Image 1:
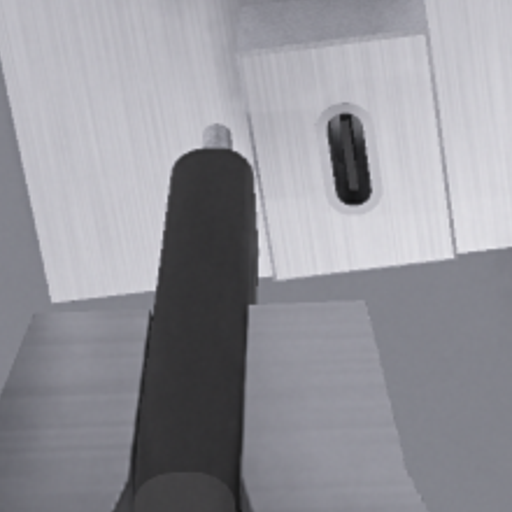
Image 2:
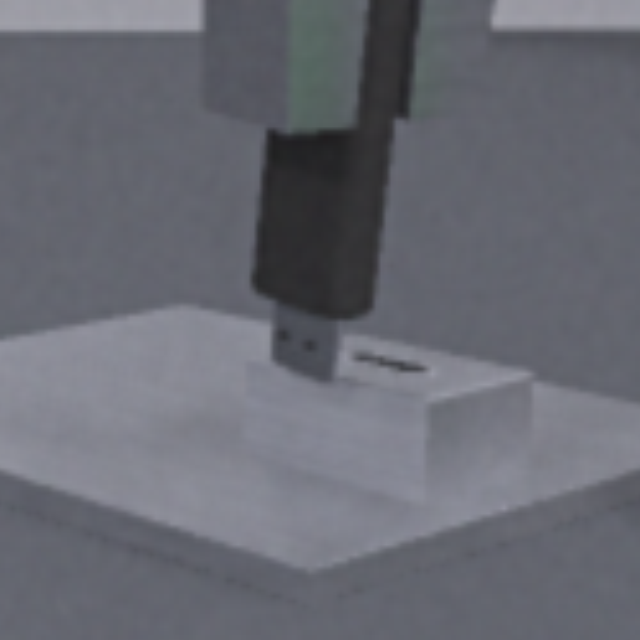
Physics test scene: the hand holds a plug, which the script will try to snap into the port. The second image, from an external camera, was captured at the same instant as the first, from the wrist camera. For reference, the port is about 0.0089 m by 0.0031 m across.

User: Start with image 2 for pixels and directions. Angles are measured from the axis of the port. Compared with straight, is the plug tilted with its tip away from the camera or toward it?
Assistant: It's tilted with its tip away from the camera.
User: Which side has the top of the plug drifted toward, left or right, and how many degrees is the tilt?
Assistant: Right, 4°
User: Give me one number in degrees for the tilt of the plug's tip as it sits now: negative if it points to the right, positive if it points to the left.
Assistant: +4°
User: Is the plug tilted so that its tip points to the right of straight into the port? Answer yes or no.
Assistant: no
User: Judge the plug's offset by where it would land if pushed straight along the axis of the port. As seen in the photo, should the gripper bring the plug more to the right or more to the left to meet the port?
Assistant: It should bring it more to the right.
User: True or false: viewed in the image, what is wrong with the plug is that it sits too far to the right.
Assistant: False
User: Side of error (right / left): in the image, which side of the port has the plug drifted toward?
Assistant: Left
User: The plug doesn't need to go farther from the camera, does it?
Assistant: Yes, it does.
